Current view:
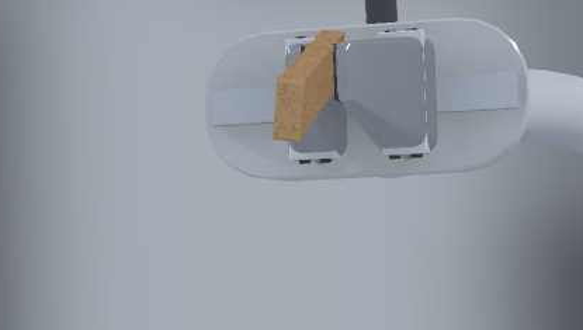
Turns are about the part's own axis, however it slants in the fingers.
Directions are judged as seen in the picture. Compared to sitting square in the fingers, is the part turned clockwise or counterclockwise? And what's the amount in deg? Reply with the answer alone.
Clockwise, 9°

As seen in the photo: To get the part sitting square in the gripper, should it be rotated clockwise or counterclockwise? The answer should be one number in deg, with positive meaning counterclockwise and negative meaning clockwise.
9

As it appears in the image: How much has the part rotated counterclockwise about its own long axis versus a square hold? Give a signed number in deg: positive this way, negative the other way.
-9

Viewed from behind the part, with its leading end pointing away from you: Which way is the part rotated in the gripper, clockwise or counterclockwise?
Counterclockwise
